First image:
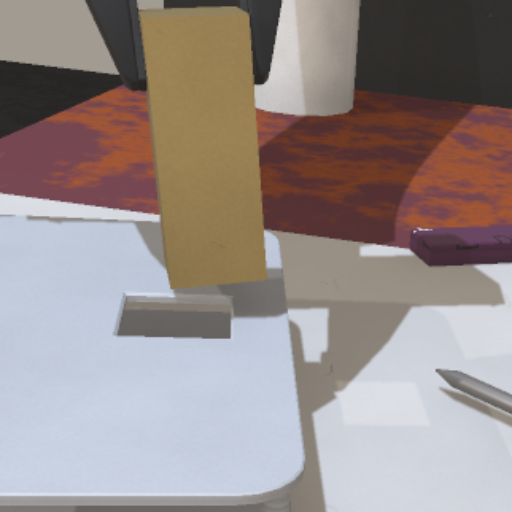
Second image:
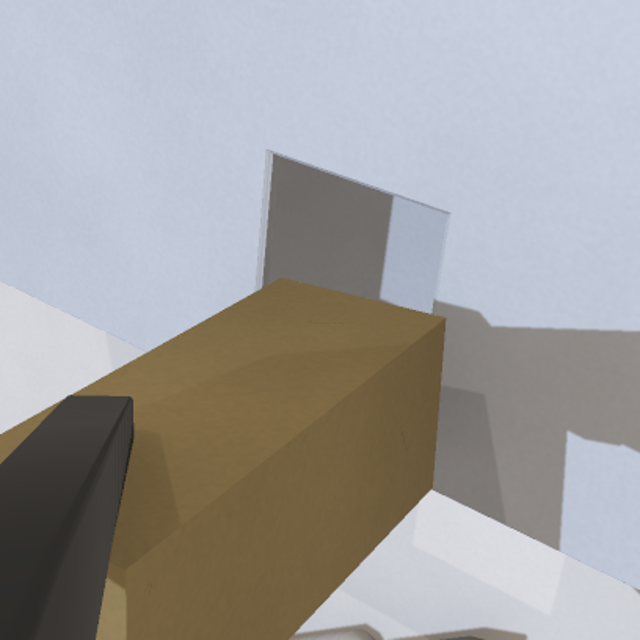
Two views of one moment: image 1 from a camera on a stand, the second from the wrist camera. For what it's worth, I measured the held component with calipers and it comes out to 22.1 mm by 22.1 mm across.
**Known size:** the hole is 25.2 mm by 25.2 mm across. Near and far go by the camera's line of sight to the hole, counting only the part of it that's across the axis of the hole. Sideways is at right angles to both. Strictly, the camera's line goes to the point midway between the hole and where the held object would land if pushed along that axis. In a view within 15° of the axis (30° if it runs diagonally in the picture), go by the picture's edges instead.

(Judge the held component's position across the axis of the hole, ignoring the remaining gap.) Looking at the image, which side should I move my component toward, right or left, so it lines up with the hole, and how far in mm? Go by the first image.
Left, 8.7 mm
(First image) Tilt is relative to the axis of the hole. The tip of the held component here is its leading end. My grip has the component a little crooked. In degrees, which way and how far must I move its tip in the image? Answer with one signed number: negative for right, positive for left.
6°
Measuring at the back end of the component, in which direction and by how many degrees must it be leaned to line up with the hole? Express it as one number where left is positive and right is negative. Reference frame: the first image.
-6°
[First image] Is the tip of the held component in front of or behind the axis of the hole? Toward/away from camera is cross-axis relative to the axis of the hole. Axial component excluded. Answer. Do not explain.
Behind
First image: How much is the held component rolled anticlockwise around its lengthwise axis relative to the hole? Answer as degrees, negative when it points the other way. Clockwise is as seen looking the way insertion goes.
+7
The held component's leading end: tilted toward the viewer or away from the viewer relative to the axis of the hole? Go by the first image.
Toward
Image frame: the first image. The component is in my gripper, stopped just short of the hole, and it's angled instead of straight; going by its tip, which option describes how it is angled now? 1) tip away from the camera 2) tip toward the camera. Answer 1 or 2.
2
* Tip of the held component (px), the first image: [214, 270]
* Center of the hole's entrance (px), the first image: [176, 314]
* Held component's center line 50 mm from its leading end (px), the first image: [195, 53]
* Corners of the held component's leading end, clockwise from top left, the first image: [164, 261], [253, 253], [267, 279], [170, 289]
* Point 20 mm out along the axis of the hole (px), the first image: [176, 233]
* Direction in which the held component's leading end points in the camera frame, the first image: [0.01, 0.91, 0.40]
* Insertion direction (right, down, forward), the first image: [-0.10, 0.90, 0.43]
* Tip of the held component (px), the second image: [355, 380]
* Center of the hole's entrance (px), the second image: [343, 273]
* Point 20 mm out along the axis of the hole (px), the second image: [252, 336]
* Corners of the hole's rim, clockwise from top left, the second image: [270, 155], [444, 216], [416, 393], [256, 322]
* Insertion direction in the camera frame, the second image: [0.59, -0.32, 0.74]
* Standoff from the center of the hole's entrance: 8.4 mm
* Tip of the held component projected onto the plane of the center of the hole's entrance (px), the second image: [389, 352]
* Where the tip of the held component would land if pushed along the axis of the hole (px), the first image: [213, 302]
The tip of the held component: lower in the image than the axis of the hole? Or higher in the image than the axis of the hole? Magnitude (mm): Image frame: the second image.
Lower, 11.5 mm
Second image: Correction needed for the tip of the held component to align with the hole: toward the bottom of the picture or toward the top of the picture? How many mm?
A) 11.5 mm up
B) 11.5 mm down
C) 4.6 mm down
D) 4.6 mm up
A
